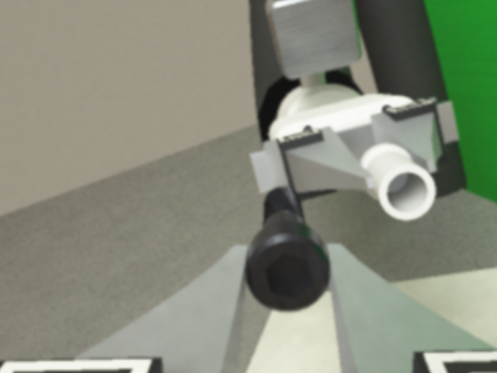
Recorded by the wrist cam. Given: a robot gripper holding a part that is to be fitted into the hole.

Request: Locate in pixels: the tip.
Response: (282, 203)
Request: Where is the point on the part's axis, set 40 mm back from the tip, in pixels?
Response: (287, 266)
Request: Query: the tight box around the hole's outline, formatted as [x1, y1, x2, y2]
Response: [386, 172, 427, 212]
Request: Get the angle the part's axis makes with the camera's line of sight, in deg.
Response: 17°
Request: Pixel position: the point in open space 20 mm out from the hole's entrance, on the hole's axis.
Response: (425, 211)
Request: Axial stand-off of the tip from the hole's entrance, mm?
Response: 5.7 mm
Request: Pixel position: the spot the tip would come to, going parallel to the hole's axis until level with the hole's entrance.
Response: (282, 198)
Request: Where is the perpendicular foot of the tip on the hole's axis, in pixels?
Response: (412, 197)
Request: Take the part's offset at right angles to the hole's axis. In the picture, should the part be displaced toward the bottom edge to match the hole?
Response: No
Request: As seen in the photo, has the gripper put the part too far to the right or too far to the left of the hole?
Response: It has put it too far to the left.
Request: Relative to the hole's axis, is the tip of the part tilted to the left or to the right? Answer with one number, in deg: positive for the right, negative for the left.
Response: -2
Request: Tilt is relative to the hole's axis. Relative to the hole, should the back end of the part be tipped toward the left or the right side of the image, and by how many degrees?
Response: Toward the left side, 2 degrees
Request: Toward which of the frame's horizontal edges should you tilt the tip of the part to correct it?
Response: Toward the bottom edge
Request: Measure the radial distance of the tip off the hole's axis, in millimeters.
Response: 33.9 mm
